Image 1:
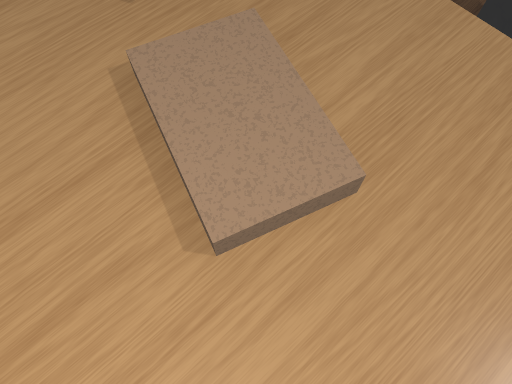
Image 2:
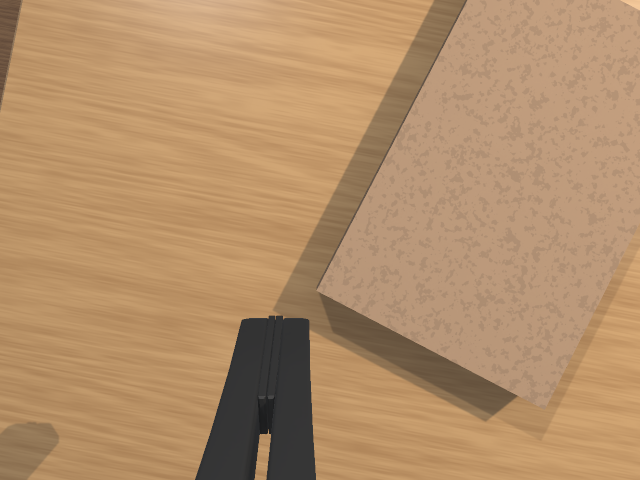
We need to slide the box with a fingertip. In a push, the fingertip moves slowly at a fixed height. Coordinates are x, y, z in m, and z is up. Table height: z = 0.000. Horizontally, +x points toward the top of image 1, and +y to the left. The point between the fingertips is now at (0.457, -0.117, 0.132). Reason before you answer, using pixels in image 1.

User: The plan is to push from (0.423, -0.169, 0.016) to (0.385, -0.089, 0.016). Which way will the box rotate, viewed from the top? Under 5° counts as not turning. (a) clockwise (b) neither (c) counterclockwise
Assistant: Center of mass: (237, 118)
Path: (320, 41) to (223, 76)
Looking along the push, its line passes 0.040 m right of the center of mass.
Pushing on the right turns it counterclockwise.
Answer: c
